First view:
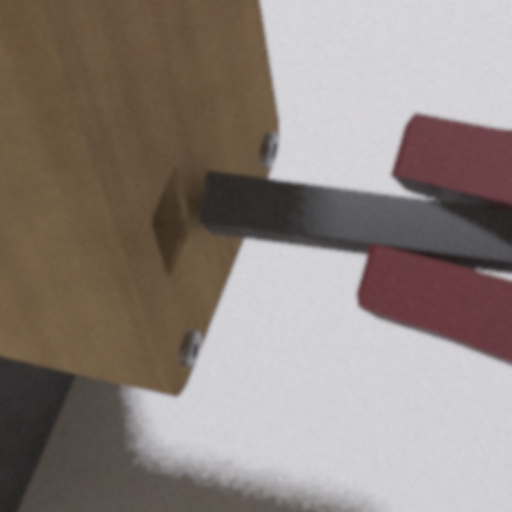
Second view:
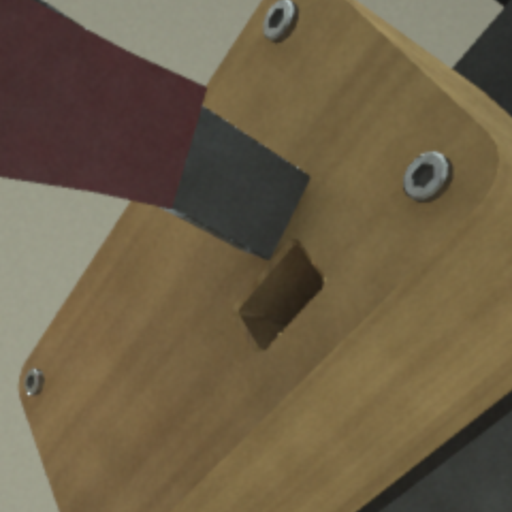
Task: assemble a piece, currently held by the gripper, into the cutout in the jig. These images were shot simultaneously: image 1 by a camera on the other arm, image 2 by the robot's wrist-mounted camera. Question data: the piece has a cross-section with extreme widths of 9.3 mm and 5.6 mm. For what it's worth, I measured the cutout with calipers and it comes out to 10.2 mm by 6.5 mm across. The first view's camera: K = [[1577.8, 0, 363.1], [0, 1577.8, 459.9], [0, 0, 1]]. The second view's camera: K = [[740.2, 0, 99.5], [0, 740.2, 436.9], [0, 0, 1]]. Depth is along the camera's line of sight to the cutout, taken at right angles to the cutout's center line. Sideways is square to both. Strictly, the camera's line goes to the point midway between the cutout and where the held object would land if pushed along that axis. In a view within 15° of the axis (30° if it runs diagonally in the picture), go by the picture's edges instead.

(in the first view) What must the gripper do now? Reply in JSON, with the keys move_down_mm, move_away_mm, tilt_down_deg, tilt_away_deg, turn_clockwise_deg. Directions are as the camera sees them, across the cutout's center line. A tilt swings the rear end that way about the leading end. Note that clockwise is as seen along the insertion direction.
{"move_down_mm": 2.9, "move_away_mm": -8.3, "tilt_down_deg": 5, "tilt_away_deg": -8, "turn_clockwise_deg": 26}
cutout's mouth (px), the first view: [172, 223]
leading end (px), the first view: [209, 203]
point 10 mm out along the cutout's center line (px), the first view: [262, 243]
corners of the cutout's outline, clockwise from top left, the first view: [174, 168], [189, 226], [169, 275], [152, 219]
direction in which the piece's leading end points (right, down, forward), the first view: [-0.99, -0.14, 0.05]
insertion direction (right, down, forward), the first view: [-0.96, -0.23, 0.17]
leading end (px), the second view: [273, 214]
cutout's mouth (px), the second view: [275, 297]
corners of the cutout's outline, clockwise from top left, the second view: [293, 240], [323, 282], [258, 351], [233, 310]
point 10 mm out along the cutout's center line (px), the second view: [209, 277]
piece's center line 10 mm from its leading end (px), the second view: [206, 174]
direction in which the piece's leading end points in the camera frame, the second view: [0.80, 0.23, 0.55]
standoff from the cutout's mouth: 1.0 mm
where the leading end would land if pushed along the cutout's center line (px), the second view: [279, 216]
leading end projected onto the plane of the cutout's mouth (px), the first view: [201, 201]
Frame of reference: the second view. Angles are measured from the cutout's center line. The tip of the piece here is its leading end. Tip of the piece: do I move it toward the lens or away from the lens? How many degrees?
Away from the lens, 5°
